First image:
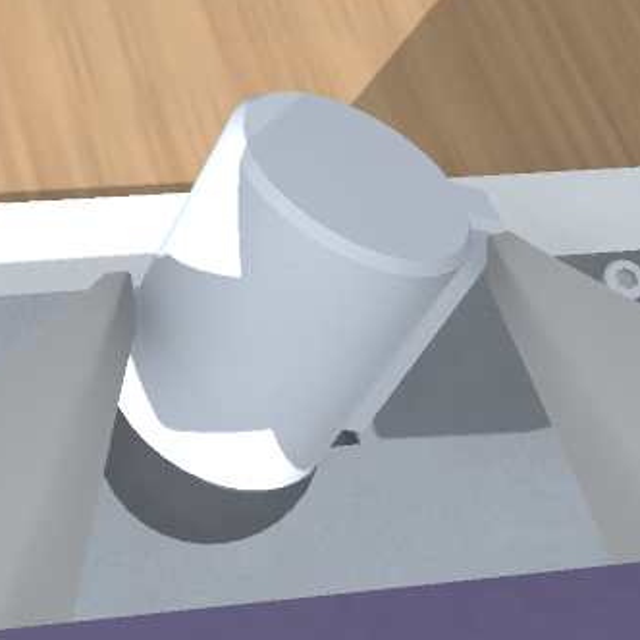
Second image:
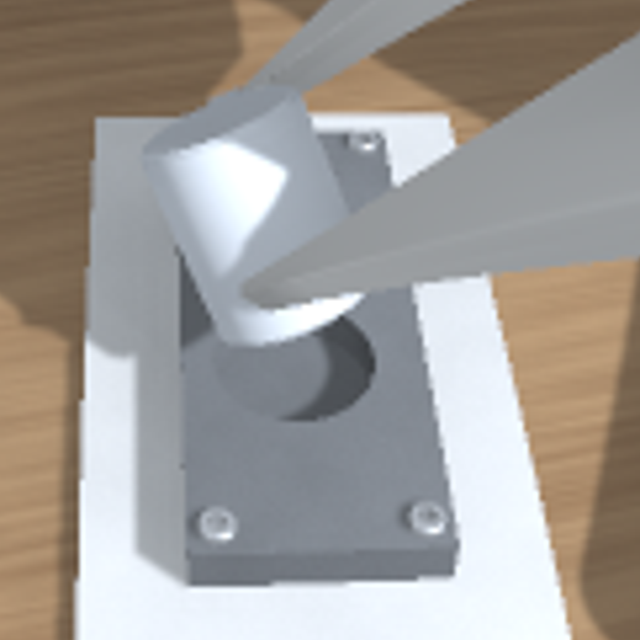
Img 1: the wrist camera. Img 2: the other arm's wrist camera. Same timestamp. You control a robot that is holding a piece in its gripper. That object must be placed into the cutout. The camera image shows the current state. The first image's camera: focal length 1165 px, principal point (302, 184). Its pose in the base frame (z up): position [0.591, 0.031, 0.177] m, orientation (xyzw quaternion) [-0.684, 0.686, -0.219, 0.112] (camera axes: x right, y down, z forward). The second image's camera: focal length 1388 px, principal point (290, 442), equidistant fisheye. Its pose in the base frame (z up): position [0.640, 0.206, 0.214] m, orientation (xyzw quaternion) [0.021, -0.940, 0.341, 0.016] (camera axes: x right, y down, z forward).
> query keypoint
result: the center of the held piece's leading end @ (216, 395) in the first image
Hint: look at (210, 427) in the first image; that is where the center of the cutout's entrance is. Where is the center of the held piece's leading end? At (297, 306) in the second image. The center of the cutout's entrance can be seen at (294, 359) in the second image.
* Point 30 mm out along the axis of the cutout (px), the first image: (229, 359)
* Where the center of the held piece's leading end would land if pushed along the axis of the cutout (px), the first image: (208, 426)
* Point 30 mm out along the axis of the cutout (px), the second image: (301, 245)

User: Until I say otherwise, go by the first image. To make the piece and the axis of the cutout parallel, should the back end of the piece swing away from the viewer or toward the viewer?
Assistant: Toward

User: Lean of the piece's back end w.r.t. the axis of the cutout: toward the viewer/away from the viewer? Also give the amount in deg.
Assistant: Away, 31°
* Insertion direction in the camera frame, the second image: [-0.04, 0.64, 0.77]
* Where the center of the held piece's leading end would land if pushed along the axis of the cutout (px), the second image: (293, 360)

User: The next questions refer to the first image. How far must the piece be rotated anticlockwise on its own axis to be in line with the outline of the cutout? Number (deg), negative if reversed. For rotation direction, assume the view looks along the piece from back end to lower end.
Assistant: 1

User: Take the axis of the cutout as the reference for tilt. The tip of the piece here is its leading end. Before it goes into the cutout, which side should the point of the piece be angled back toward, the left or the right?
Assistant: It should be angled back toward the right.

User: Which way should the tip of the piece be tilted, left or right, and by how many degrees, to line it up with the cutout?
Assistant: Right, 13 degrees
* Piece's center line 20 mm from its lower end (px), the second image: (257, 212)

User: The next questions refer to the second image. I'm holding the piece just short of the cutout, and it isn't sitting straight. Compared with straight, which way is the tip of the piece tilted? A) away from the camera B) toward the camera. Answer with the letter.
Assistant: B

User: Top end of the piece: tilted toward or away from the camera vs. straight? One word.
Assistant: away
